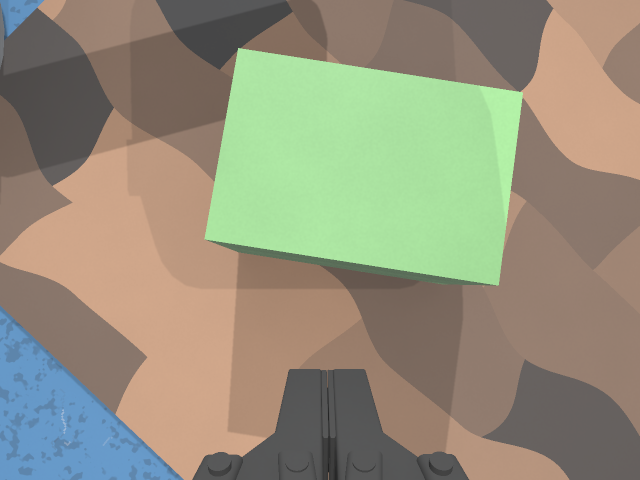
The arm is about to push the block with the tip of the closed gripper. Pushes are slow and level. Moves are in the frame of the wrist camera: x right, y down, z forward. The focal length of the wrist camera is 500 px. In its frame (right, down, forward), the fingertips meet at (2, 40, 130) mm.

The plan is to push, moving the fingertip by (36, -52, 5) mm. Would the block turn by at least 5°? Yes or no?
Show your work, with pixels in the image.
The push goes from (326, 394) to (461, 197).
In the image, it goes mostly up.
The center of mass is at (356, 185). Projected to the push's height, it's at (361, 175).
The push's line passes right of the center of mass.
Pushing up, right of the center of mass, turns it counterclockwise.
Answer: Yes

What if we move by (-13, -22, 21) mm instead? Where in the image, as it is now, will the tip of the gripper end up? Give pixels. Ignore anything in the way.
(283, 299)
